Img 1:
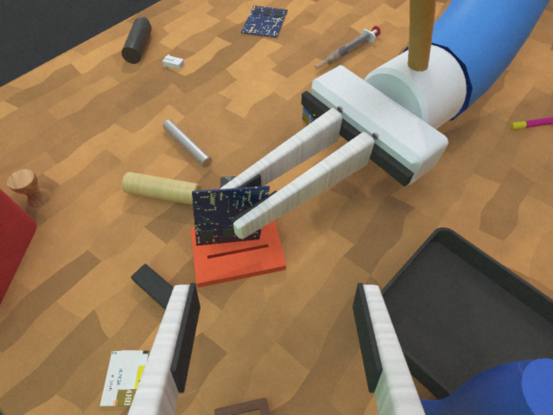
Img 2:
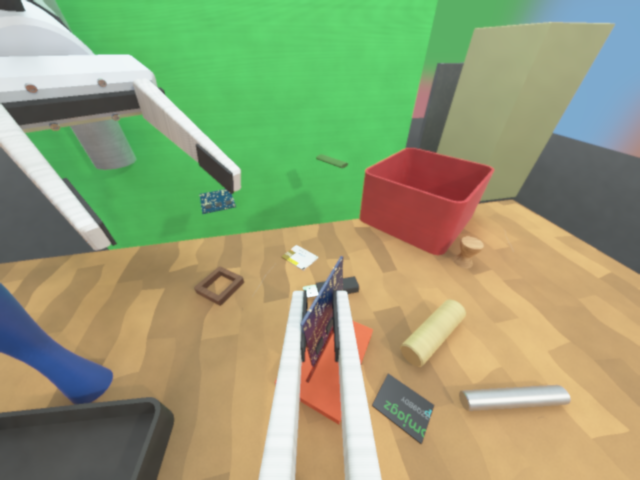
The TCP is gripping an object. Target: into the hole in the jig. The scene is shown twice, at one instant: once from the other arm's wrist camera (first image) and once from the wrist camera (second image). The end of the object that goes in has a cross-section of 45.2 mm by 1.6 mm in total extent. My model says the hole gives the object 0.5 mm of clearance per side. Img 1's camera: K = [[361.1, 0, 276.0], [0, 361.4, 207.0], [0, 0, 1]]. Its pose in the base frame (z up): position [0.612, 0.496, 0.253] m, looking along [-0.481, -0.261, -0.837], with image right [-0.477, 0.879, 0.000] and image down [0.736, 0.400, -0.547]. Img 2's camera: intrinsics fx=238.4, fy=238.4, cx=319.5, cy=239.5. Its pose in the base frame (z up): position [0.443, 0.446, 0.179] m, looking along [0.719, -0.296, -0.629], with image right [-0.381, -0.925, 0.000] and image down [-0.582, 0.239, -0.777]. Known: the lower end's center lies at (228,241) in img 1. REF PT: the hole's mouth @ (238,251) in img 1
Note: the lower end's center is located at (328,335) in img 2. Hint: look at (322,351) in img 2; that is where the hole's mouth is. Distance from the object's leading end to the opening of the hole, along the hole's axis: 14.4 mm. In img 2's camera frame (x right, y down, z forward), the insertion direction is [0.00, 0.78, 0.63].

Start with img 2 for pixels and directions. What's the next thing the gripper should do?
Swing the object's rear end 3.2° right and 7.5° away from the camera, pivoting on its lower end. Move the object 3.8 mm left and 4.4 mm toward the camera. Then guide it straight in.
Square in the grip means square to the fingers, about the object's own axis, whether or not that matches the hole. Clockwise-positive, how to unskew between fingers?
-27.9°
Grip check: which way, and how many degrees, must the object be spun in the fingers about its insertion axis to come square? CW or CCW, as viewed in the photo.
CCW 27.9°
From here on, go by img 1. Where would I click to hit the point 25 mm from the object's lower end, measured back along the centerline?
(229,223)
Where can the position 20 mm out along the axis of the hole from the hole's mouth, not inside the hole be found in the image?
(235,238)
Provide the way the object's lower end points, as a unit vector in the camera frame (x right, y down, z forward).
[-0.14, 0.57, 0.81]
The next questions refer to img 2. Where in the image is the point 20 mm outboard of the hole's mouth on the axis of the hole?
(322,336)
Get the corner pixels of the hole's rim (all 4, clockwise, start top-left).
(333,324), (336,326), (308,383), (305,381)
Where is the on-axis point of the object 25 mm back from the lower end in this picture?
(326,319)
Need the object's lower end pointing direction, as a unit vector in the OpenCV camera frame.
[0.06, 0.69, 0.72]
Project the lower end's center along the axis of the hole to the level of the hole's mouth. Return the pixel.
(327,345)
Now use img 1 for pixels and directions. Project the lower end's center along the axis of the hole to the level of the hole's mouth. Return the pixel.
(230,250)
